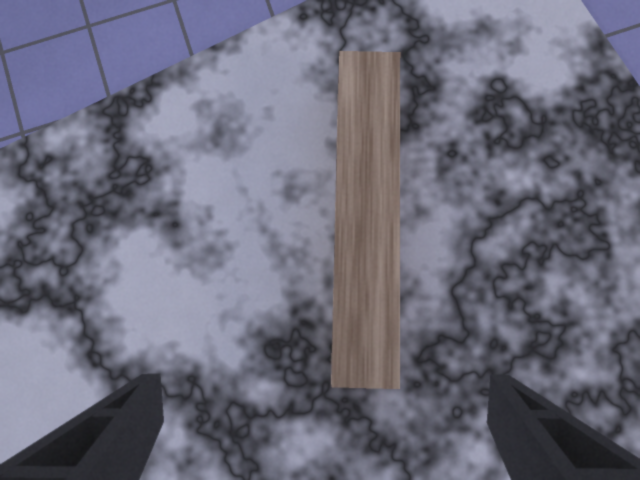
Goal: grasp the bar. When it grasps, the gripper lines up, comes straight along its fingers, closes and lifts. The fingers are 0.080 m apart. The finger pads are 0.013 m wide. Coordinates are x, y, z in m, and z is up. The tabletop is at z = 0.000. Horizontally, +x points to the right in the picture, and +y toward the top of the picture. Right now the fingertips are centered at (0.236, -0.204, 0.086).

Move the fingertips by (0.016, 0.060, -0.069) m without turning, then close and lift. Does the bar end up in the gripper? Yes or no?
Yes

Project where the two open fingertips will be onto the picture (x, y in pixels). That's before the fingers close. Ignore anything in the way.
(261, 222) and (471, 222)

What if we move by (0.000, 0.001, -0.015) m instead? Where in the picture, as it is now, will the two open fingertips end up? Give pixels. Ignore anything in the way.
(177, 389) and (472, 390)

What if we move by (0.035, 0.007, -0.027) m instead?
(307, 367) and (580, 368)

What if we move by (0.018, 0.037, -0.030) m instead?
(252, 266) and (512, 266)

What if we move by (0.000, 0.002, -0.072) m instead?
(216, 376) and (433, 377)

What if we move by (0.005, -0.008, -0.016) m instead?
(197, 422) and (493, 423)

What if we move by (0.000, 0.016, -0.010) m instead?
(175, 331) and (474, 332)
